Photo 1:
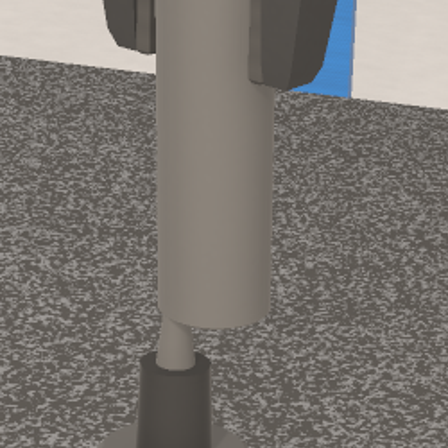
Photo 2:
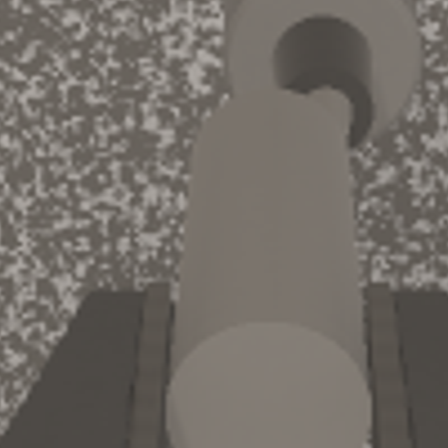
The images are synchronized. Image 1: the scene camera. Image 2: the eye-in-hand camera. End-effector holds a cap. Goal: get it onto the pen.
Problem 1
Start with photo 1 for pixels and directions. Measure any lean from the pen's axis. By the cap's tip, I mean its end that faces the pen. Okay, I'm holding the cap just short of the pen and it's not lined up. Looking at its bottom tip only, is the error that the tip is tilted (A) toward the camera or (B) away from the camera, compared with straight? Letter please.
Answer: B

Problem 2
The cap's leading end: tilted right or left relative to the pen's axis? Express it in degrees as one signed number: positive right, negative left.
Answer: 1.0

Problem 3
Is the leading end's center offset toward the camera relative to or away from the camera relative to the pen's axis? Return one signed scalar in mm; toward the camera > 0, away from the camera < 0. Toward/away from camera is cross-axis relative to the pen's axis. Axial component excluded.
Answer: 1.7
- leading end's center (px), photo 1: (214, 308)
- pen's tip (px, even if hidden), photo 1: (176, 303)
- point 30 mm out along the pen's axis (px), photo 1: (181, 6)
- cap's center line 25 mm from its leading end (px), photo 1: (215, 65)
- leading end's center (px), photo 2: (270, 160)
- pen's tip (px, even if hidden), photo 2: (328, 148)
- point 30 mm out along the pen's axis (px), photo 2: (342, 366)
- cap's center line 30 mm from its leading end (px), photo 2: (268, 364)
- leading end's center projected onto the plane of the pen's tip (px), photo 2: (270, 158)
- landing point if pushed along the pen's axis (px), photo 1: (214, 311)

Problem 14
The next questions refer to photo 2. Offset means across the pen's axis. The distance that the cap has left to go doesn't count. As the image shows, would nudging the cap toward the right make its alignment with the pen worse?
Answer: No

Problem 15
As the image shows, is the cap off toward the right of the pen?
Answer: No
